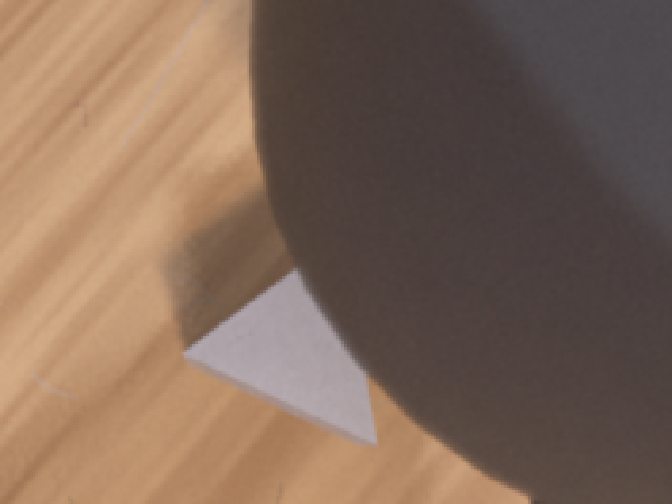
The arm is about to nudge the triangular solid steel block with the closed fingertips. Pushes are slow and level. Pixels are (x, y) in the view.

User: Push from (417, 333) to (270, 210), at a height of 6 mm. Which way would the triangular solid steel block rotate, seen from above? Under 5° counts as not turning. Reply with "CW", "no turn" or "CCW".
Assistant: CCW
